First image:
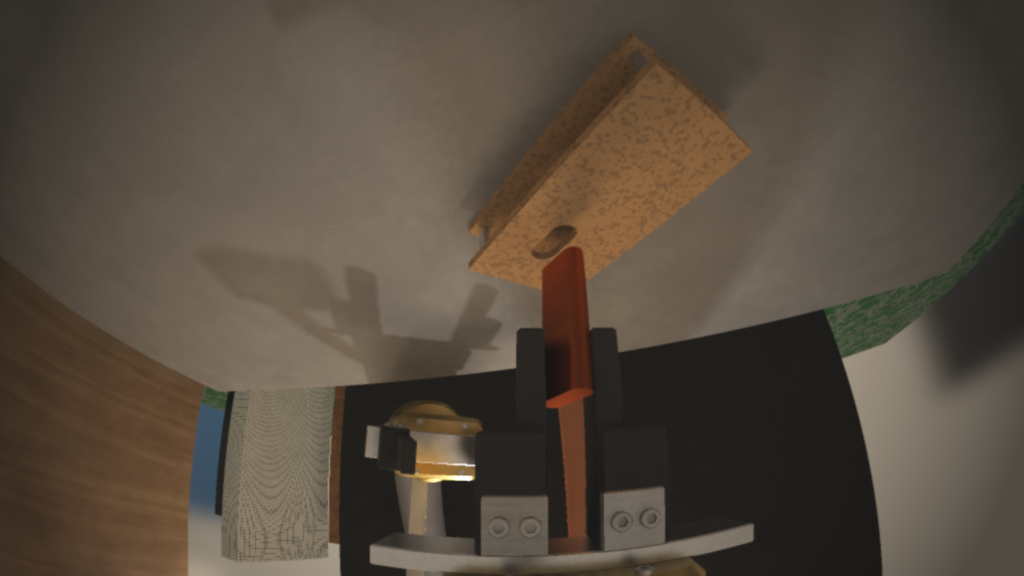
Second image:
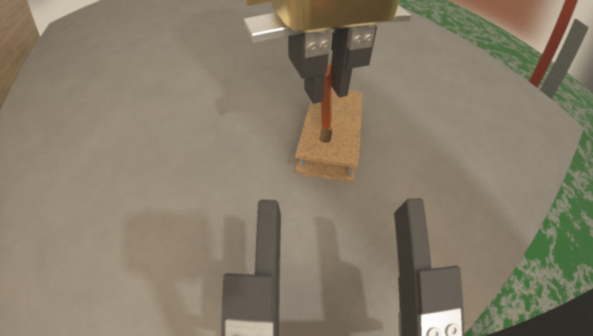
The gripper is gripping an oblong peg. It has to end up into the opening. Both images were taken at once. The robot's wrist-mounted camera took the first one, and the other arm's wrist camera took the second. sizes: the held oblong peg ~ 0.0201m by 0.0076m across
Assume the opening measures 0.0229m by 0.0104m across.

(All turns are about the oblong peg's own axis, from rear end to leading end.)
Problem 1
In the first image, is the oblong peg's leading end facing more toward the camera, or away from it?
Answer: away
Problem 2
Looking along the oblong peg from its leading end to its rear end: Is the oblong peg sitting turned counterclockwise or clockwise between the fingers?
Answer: counterclockwise
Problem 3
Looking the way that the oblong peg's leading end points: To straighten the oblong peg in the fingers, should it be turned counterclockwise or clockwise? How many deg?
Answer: counterclockwise, 31°
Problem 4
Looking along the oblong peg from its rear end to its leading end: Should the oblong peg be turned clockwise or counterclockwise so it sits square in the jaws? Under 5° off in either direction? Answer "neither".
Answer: counterclockwise
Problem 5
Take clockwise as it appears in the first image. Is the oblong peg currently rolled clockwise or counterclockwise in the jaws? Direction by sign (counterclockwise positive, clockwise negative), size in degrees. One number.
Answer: -31
